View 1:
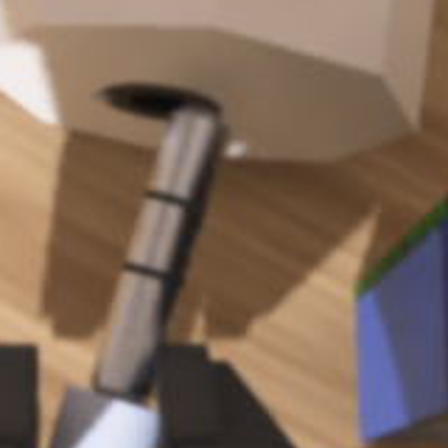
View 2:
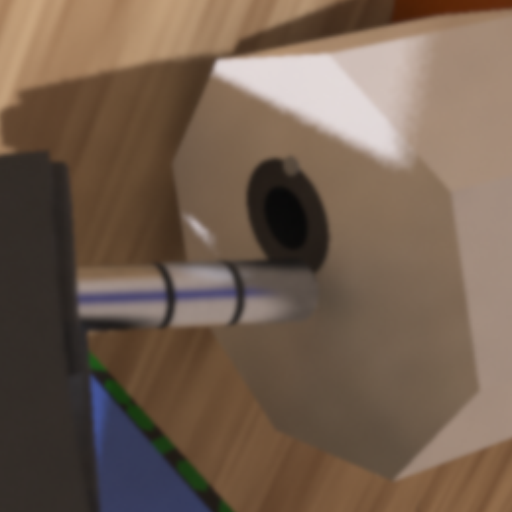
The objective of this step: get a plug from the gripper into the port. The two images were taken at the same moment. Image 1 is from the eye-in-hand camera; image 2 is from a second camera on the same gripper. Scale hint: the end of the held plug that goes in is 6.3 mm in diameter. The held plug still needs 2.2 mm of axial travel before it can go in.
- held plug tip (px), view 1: (204, 113)
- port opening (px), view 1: (160, 103)
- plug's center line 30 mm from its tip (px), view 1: (115, 399)
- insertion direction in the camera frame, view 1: [0.14, -0.98, 0.10]
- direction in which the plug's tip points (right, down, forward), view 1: [0.29, -0.96, -0.03]
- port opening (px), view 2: (285, 217)
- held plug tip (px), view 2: (305, 289)
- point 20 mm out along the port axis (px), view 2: (121, 260)
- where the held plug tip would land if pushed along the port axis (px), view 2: (322, 284)
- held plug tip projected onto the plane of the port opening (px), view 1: (207, 91)

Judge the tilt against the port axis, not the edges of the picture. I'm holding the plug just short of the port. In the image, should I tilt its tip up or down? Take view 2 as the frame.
Up

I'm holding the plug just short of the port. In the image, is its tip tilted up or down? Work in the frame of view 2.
Down

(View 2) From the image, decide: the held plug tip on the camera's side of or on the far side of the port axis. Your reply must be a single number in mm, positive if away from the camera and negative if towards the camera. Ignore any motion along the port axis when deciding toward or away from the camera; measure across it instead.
-2

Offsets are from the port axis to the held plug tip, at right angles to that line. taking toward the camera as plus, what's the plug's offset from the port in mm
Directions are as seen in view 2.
+2 mm

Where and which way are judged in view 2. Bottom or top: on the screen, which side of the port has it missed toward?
bottom

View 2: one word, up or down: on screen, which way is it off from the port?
down

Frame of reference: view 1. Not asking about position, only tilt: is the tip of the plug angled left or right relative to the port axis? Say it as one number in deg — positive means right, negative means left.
9

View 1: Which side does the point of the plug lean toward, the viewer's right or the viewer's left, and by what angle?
The viewer's right, 9°

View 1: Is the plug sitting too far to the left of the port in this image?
No
